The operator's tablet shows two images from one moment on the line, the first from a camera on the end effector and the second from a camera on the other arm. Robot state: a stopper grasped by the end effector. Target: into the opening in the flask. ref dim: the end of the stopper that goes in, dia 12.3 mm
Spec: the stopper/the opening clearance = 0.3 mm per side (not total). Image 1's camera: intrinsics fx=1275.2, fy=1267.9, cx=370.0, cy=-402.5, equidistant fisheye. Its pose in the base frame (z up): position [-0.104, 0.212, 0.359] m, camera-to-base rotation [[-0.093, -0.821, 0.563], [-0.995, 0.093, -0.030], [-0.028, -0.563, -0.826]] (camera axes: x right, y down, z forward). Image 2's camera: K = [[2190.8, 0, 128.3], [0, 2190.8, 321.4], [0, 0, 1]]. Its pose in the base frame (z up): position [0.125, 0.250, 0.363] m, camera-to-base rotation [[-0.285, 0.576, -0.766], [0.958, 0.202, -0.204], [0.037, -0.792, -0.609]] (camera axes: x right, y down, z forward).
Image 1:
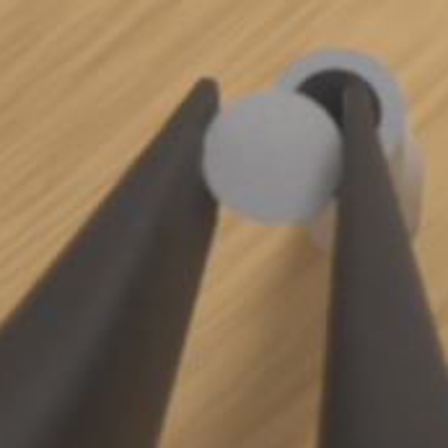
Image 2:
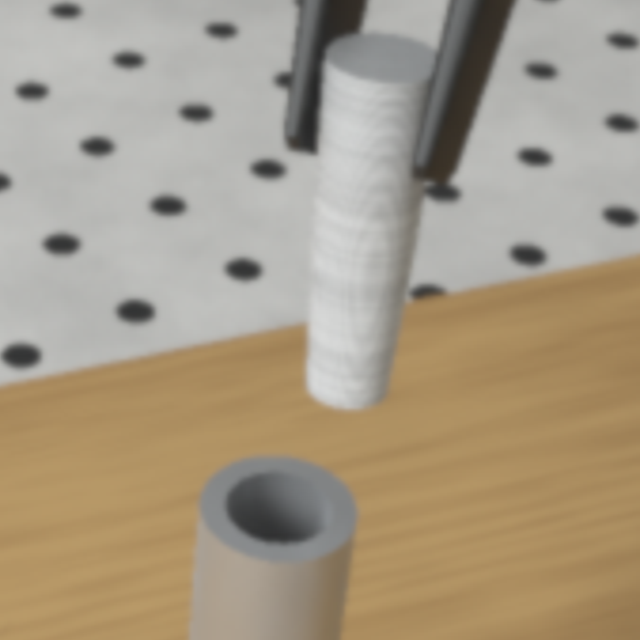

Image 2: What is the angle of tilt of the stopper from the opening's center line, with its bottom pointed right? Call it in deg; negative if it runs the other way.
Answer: 1

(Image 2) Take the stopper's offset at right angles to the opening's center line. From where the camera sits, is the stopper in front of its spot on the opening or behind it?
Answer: behind

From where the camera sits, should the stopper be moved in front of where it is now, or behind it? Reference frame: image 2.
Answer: in front

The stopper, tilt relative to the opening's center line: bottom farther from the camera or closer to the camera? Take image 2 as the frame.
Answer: Closer

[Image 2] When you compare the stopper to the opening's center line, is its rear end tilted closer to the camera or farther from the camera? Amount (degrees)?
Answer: Farther, 6 degrees
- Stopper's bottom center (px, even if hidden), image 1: [296, 179]
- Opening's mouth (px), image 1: [334, 113]
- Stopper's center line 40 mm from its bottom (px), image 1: [275, 159]
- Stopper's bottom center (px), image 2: [347, 386]
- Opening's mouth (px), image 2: [278, 507]
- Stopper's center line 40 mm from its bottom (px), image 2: [381, 85]
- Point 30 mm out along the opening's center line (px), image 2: [299, 309]
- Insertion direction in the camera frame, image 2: [-0.04, 0.79, 0.61]
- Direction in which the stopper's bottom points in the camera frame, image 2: [-0.04, 0.85, 0.53]
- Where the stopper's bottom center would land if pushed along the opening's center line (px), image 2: [337, 461]
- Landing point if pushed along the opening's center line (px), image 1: [304, 191]

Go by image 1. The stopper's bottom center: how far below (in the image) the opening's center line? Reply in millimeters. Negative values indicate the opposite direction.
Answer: 11.1

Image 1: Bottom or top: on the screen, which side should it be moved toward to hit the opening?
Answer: top
